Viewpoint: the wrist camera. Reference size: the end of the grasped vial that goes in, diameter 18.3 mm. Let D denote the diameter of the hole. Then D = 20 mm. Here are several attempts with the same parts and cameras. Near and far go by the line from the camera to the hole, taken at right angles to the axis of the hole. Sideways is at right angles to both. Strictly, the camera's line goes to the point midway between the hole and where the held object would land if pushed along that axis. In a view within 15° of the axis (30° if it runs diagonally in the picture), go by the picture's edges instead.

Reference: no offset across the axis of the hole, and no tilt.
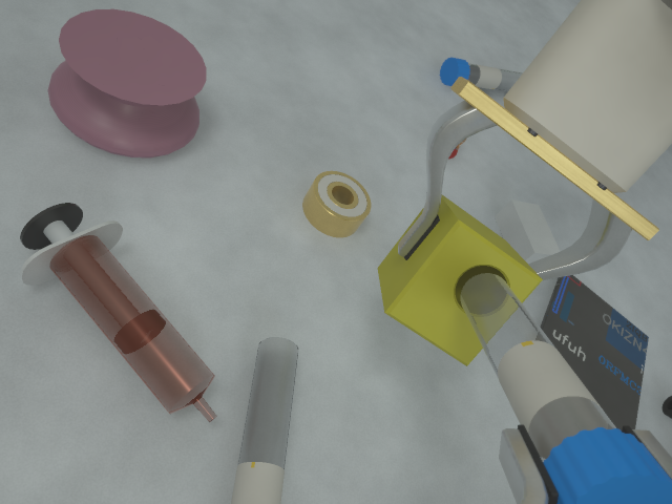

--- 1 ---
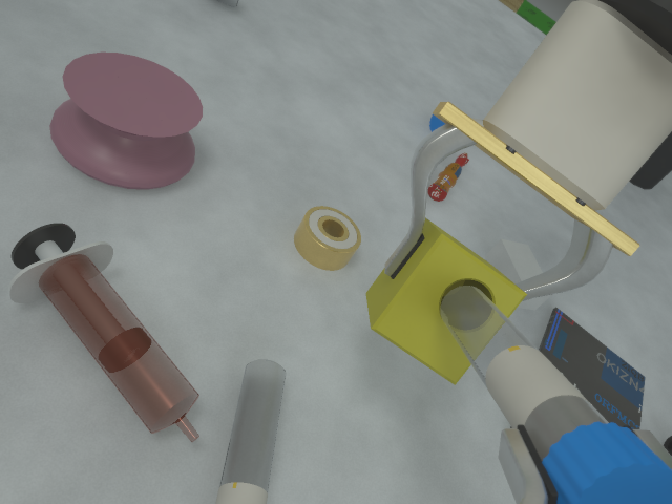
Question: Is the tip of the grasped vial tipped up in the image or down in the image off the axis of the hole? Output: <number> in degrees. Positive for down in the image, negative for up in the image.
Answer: -4
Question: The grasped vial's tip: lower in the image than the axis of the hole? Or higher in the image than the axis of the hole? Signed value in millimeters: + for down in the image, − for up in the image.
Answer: -0.2
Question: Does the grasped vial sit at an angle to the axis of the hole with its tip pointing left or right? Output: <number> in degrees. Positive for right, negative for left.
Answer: -4
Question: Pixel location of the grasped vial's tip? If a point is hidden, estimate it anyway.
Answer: (463, 307)
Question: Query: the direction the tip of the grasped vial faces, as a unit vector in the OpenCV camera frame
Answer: [-0.07, -0.26, 0.96]
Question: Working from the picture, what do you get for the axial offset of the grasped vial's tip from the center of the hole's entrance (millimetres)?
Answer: 3.3 mm

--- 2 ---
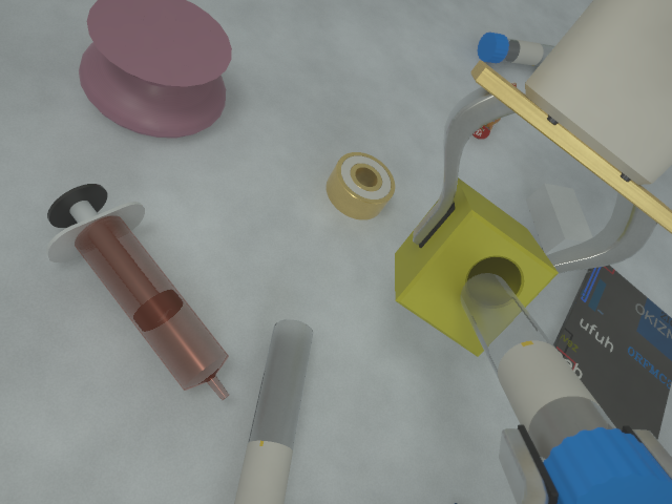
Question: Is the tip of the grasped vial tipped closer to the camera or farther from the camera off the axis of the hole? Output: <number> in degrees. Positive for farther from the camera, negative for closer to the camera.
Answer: 1
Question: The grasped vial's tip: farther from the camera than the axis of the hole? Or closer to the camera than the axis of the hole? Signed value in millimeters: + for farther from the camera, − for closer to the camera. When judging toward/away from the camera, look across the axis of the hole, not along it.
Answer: 2.4
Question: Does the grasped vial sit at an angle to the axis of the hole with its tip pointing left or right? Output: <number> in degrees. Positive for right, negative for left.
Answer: -5
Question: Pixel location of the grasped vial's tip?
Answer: (484, 295)
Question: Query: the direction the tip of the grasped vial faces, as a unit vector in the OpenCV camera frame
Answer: [0.00, -0.32, 0.95]
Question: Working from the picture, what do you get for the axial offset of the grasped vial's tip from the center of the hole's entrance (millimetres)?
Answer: 2.1 mm

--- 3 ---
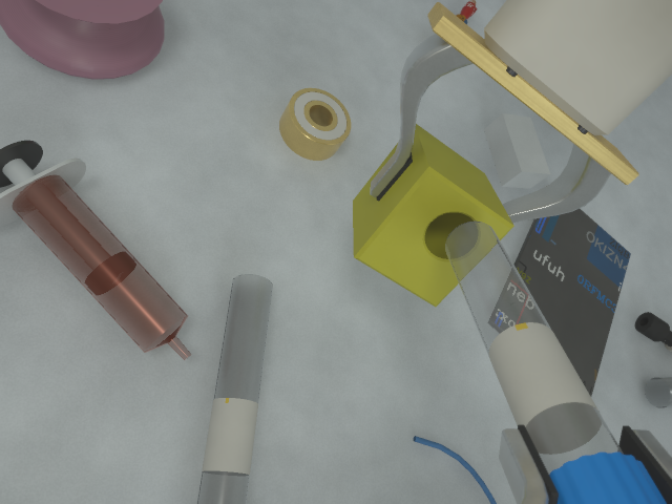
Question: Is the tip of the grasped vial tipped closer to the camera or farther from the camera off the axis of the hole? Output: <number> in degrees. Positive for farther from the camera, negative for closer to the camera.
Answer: -5
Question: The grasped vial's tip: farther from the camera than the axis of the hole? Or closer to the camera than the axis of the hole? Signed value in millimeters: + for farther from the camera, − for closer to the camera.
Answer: -1.9
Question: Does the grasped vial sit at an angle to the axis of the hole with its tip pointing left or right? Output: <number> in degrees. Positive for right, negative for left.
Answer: -3
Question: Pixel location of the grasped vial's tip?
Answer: (470, 242)
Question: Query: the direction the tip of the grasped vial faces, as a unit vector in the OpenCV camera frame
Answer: [-0.08, -0.56, 0.83]
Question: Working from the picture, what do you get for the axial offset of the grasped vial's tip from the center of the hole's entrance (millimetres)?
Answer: 10.5 mm

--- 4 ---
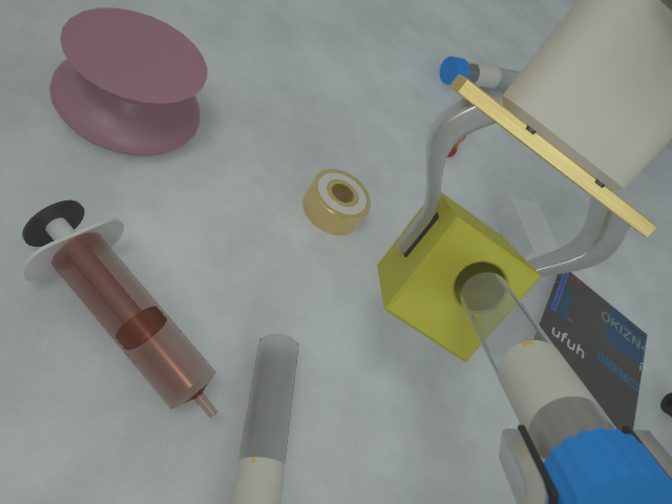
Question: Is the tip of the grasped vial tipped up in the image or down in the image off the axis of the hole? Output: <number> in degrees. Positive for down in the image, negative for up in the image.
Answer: 0
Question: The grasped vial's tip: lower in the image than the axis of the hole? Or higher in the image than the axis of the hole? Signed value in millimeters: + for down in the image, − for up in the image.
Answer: 0.2
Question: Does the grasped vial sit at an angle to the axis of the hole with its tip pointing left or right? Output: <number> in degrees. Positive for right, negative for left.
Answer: 0
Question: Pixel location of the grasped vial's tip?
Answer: (484, 294)
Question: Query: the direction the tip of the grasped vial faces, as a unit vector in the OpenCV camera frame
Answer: [0.00, -0.33, 0.94]
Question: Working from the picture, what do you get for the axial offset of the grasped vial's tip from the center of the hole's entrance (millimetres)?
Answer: 5.8 mm

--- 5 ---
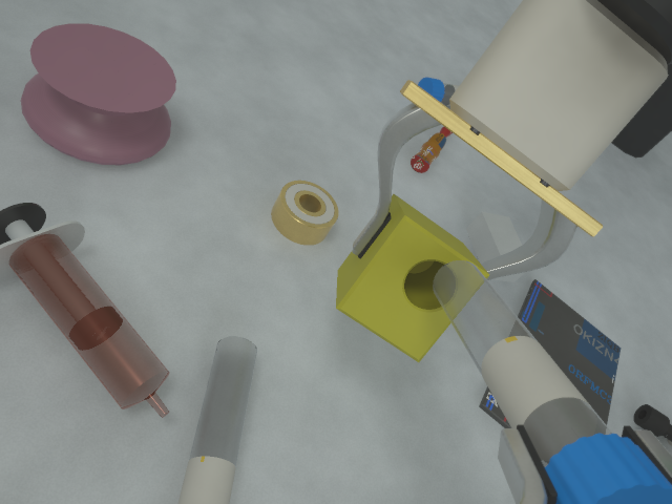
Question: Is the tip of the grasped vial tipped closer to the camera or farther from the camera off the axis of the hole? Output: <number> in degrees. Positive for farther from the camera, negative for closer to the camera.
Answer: -9
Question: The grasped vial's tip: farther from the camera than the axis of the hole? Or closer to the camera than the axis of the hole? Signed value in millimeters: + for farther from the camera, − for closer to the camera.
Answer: -0.2
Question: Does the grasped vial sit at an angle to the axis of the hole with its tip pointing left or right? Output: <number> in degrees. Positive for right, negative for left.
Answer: -2
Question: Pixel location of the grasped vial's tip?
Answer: (456, 282)
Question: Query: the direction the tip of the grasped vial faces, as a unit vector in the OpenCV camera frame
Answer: [-0.11, -0.38, 0.92]
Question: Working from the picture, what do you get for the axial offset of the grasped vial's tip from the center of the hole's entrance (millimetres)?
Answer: 9.2 mm

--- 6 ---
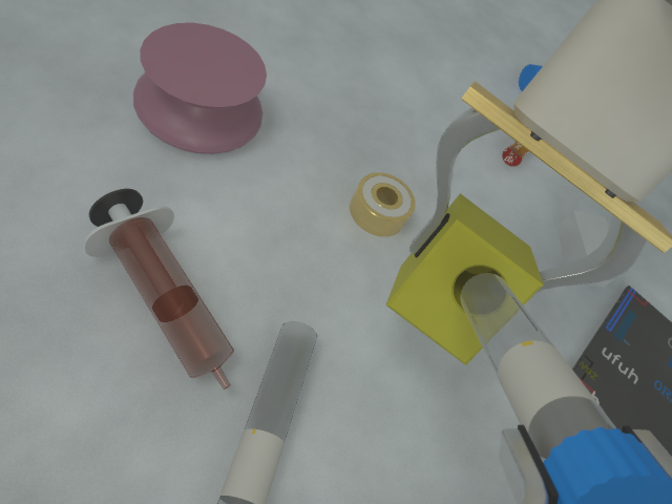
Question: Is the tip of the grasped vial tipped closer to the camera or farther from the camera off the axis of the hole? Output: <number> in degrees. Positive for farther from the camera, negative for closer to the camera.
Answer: -2
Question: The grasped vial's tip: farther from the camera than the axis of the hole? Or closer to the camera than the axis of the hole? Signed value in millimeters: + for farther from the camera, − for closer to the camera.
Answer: -1.2
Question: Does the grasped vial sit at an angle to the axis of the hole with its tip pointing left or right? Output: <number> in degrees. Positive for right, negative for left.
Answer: -12
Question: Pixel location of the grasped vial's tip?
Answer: (484, 295)
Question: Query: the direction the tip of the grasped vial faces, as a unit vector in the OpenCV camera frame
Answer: [0.00, -0.32, 0.95]
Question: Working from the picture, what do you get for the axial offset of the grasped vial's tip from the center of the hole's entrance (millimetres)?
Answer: 7.1 mm

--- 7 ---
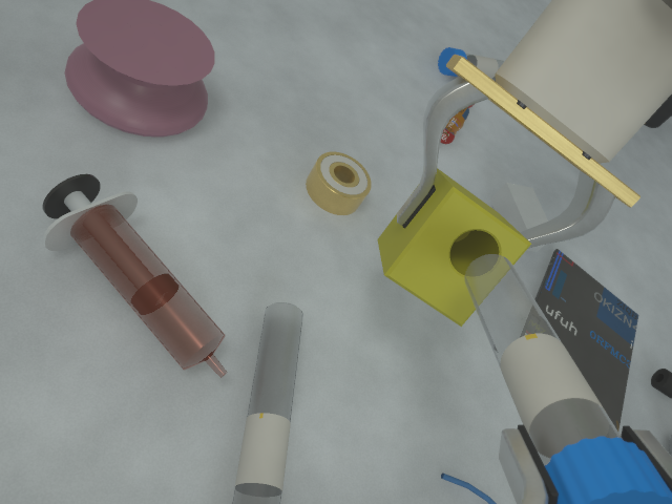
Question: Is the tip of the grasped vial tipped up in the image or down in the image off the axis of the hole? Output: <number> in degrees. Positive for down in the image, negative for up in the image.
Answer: -5
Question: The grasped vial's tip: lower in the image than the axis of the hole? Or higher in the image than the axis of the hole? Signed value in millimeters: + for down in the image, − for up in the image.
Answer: 0.6
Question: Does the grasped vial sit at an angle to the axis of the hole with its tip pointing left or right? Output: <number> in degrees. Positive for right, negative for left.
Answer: 1
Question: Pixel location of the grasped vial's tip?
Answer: (489, 275)
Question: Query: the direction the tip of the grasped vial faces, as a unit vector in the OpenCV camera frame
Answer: [0.01, -0.41, 0.91]
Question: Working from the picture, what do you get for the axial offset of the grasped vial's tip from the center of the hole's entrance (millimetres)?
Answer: 23.0 mm
